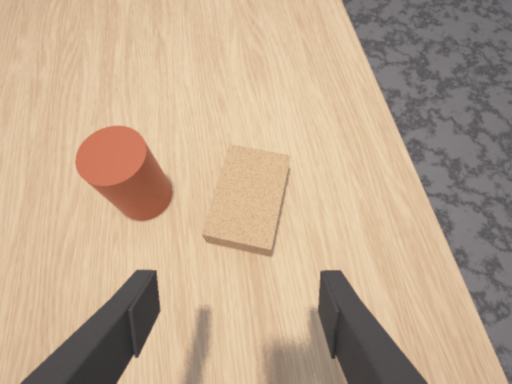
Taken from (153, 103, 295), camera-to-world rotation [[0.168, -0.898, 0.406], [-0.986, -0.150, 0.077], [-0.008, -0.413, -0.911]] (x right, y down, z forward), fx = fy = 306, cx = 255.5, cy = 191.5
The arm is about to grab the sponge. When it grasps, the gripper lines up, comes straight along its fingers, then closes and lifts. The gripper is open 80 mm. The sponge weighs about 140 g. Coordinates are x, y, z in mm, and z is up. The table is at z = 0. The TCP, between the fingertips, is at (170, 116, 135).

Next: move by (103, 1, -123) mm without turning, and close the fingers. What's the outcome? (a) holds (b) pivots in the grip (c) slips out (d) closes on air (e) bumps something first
e

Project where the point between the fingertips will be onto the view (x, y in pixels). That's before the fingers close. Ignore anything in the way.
(264, 199)

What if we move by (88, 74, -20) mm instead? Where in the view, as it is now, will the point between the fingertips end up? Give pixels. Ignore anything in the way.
(160, 145)

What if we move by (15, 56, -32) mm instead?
(159, 257)

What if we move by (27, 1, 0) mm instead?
(246, 238)

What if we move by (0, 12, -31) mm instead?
(222, 293)

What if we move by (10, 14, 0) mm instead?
(216, 265)

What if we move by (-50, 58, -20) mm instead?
(110, 377)

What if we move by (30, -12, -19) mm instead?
(269, 245)

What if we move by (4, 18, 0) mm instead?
(204, 275)
